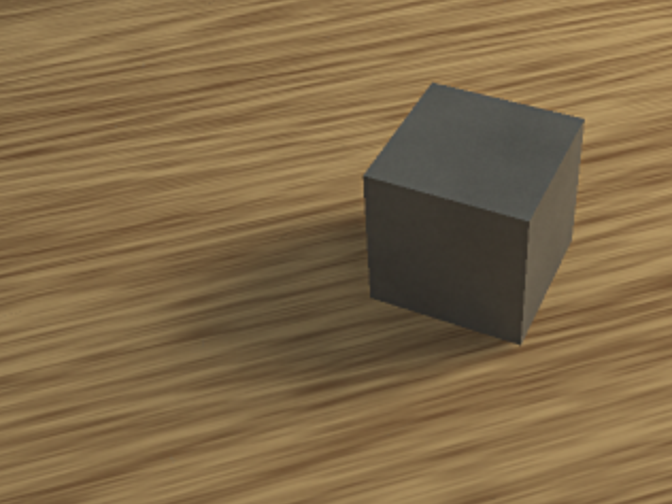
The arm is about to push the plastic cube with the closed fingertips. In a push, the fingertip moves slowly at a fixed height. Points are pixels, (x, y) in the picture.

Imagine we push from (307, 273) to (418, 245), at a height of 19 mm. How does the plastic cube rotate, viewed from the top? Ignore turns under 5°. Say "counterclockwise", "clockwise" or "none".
none
